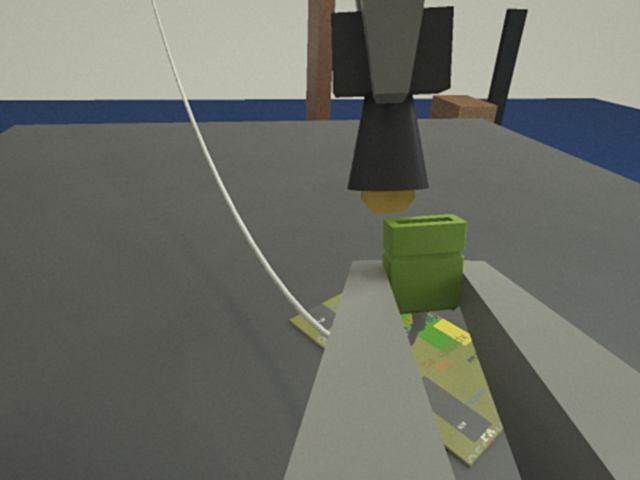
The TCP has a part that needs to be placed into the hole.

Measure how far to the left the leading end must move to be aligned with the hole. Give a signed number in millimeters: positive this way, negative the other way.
-9.1
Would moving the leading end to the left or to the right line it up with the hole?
Right
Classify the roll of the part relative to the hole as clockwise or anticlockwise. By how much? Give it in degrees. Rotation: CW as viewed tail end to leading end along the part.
12.7° clockwise
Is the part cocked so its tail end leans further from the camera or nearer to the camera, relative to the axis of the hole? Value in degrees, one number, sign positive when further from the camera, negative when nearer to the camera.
3.5
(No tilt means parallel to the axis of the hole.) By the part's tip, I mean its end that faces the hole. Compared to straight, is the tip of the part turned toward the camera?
Yes
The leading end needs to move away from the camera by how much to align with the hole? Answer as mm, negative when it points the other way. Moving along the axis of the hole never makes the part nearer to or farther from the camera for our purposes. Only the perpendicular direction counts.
-3.1
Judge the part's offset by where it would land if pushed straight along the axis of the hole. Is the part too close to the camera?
No.
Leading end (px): x=387, y=212
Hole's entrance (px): x=424, y=220
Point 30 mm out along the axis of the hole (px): x=430, y=92
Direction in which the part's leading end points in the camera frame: [0.03, 0.97, 0.25]
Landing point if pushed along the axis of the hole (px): x=387, y=216
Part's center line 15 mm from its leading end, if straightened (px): x=388, y=153
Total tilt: 3.6°
